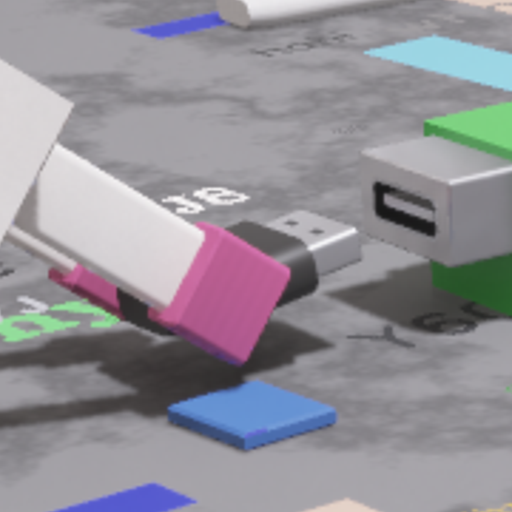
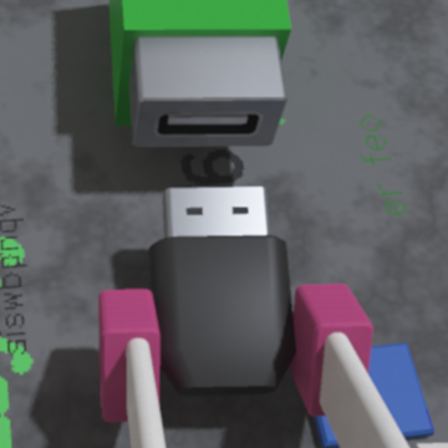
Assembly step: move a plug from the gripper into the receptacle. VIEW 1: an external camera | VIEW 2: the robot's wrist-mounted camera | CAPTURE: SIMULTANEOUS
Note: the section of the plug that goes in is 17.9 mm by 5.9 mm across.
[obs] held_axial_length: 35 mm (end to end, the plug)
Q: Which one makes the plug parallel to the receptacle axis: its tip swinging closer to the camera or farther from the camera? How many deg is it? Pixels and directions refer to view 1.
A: Farther, 3.1°
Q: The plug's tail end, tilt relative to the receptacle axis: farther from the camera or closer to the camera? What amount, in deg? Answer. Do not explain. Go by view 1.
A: Farther, 3.1°
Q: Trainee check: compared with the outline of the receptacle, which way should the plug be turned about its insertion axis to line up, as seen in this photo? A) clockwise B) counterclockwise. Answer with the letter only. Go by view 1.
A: A
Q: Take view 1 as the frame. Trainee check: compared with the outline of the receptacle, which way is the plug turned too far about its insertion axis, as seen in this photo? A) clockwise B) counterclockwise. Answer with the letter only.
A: B
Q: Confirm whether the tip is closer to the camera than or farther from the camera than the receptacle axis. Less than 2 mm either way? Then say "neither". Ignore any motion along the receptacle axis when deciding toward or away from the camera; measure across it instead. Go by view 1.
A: neither
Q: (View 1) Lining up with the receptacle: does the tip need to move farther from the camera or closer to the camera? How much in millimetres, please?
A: Closer, 0.5 mm
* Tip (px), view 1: (331, 234)
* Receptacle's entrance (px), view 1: (404, 208)
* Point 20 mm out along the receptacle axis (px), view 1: (298, 233)
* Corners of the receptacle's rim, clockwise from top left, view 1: (372, 179), (434, 201), (436, 239), (374, 216)
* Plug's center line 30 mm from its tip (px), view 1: (171, 299)
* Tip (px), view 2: (213, 193)
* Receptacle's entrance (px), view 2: (207, 124)
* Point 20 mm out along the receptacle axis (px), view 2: (218, 218)
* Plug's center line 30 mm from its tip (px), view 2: (224, 359)
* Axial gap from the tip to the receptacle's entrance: 13.9 mm
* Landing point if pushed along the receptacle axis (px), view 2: (206, 129)
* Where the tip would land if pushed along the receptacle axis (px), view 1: (405, 217)
